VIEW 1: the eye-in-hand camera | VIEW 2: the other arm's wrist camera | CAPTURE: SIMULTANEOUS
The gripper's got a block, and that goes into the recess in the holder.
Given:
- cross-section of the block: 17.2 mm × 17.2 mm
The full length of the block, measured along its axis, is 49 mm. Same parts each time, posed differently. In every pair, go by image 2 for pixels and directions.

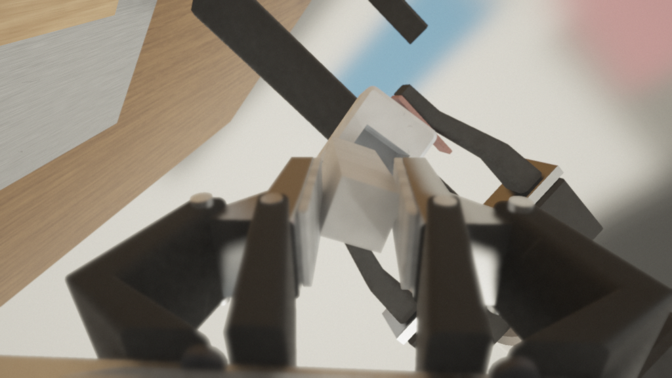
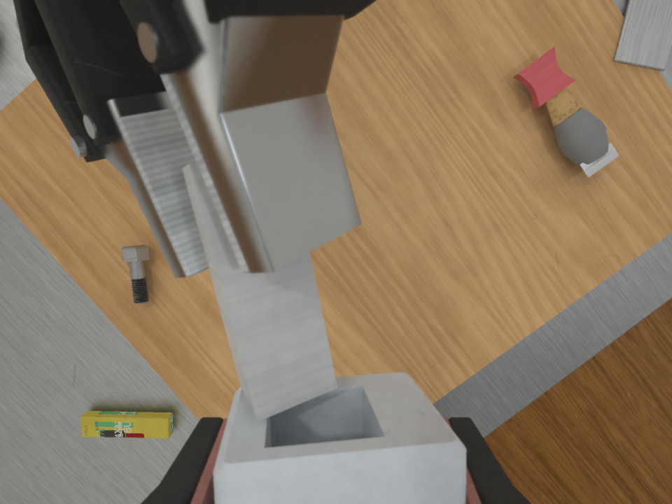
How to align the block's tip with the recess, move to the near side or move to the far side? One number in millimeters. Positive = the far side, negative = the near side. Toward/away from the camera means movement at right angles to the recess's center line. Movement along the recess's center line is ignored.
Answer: -8.5
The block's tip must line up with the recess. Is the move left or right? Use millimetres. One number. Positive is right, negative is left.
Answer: 7.0
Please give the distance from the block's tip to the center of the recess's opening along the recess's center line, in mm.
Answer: 2.3

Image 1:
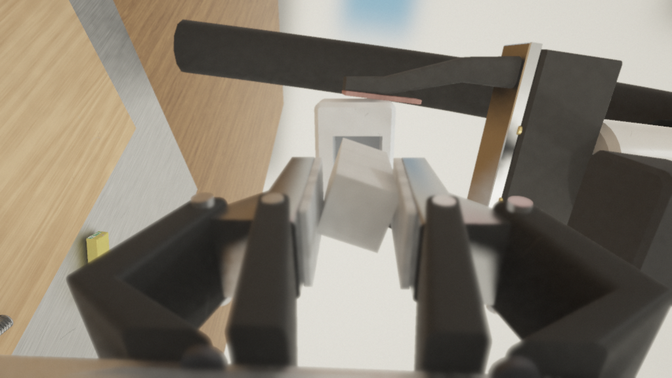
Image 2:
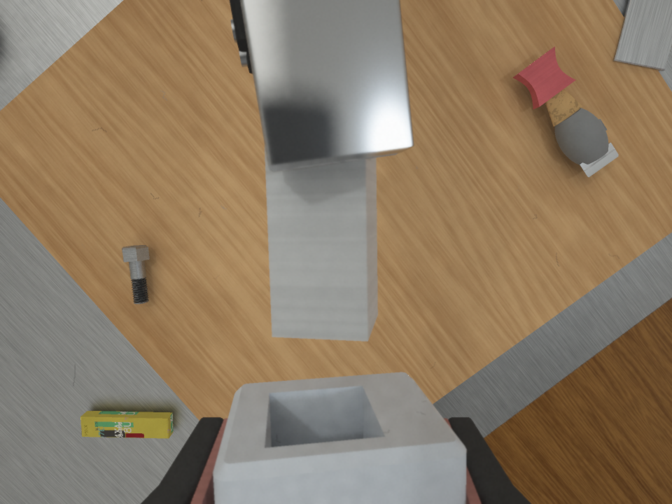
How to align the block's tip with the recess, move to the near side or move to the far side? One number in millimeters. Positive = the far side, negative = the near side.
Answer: -0.2
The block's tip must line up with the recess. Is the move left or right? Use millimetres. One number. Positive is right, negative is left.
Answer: -2.2
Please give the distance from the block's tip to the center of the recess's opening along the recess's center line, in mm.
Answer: 17.7
